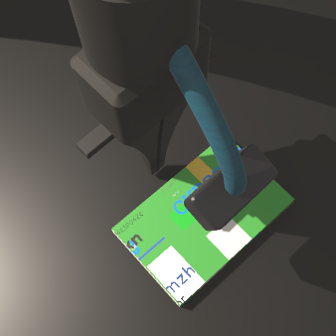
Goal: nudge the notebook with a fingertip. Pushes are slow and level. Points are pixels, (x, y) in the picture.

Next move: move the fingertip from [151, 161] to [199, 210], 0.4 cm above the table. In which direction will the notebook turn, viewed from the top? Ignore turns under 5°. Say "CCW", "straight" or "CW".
straight
